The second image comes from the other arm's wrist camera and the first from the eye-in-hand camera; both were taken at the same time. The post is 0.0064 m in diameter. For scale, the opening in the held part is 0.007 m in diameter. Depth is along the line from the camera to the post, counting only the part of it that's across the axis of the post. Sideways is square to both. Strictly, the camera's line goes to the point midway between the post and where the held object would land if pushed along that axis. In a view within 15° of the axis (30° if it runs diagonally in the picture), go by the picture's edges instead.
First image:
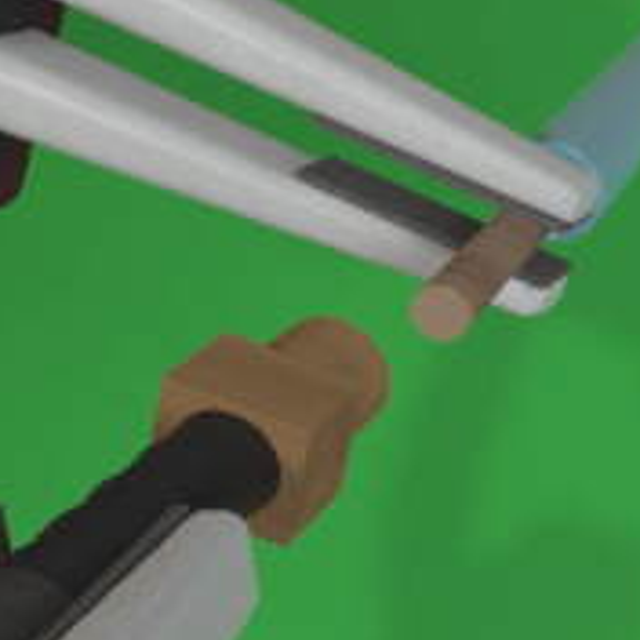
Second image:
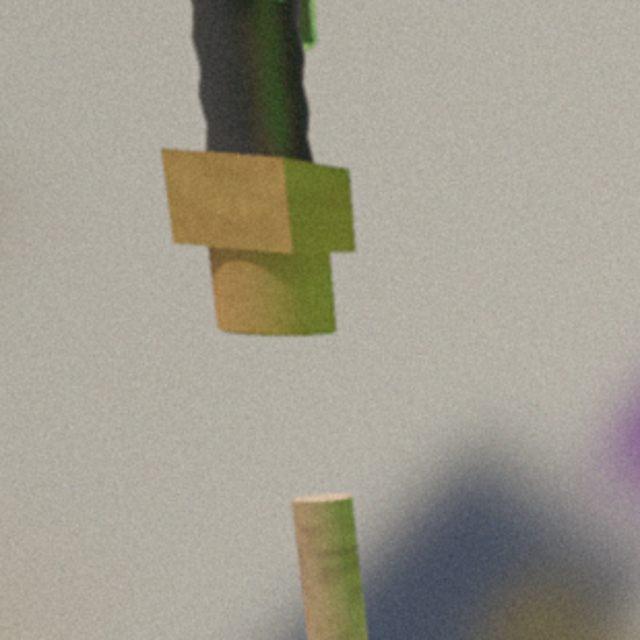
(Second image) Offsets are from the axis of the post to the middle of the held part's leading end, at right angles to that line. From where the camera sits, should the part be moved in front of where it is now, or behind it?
behind
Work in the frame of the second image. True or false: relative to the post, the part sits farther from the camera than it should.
False
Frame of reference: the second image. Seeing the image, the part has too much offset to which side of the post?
The left
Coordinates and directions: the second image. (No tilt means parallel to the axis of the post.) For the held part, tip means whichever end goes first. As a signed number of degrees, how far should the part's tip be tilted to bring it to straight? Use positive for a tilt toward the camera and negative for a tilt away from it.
+7°
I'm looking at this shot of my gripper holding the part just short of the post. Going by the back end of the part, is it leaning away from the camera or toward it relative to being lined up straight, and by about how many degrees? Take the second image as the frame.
Toward the camera, 7°
